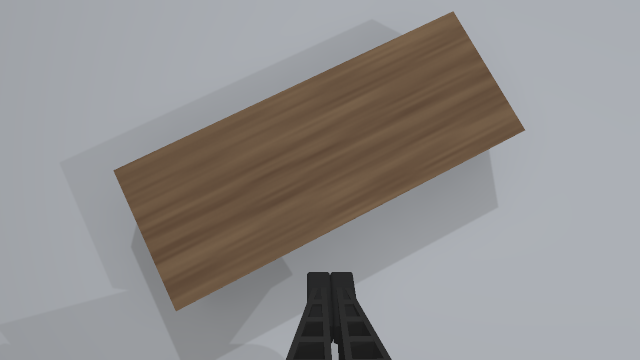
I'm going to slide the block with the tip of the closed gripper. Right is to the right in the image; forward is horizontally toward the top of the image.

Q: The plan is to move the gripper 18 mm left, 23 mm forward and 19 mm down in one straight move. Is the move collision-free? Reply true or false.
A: false

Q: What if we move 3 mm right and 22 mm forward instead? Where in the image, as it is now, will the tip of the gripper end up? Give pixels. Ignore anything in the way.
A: [337, 226]

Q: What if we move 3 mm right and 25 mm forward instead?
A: [336, 219]

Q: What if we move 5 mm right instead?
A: [342, 280]
